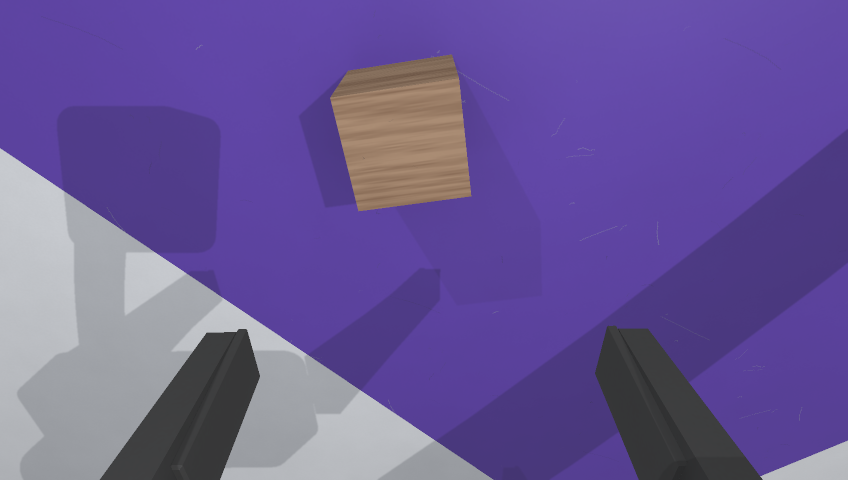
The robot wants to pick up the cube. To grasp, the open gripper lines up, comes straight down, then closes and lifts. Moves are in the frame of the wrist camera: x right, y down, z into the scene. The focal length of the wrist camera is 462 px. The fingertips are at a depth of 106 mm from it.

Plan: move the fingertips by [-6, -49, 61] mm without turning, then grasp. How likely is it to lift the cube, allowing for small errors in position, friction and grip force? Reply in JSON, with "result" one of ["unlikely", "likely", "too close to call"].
{"result": "likely"}

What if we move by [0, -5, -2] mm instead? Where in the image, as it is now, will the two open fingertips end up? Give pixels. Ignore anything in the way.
[250, 332] and [604, 329]

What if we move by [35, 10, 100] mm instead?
[416, 321] and [593, 319]
